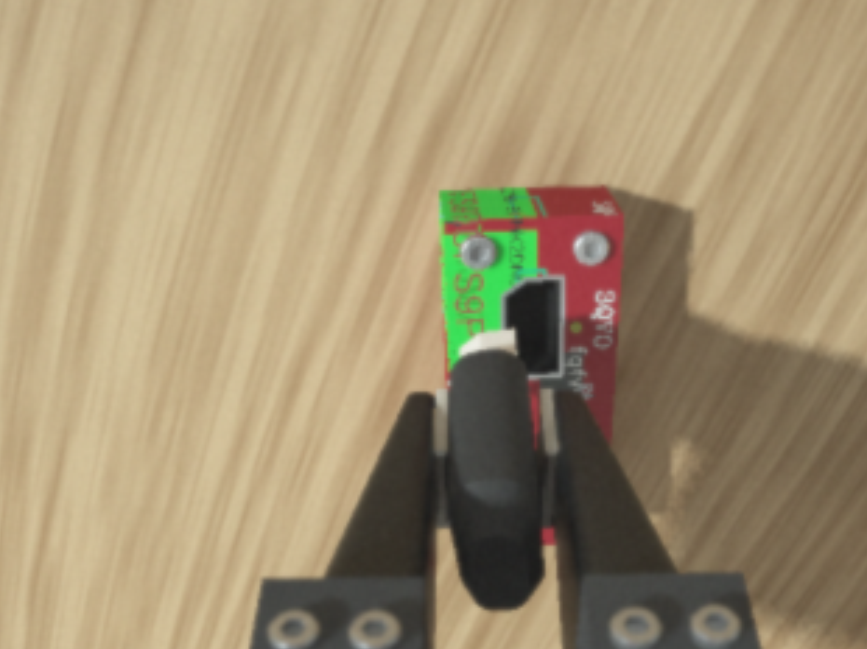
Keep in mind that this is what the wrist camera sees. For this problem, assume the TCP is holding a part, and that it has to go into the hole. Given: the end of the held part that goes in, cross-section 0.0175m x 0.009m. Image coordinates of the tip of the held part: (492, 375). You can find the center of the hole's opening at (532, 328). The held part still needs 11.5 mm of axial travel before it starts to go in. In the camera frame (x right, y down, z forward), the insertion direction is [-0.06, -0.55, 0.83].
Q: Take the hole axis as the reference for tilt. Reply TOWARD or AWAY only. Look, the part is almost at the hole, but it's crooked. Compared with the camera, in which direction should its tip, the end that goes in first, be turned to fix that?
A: AWAY
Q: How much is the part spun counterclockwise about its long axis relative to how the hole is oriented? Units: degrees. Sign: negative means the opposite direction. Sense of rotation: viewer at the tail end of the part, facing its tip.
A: 7
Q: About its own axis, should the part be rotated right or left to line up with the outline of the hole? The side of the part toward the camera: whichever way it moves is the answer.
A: right
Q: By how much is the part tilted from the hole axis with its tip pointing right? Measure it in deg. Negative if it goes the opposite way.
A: 6
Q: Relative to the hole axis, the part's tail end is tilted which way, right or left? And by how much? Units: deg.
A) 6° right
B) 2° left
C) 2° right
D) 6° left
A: D
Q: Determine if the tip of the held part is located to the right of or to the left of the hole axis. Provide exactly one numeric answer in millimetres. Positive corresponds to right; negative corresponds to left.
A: -8.5
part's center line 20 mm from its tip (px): (494, 456)
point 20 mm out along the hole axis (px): (549, 385)
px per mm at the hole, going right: 5.8
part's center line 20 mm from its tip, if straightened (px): (505, 441)
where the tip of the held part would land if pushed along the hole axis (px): (485, 344)
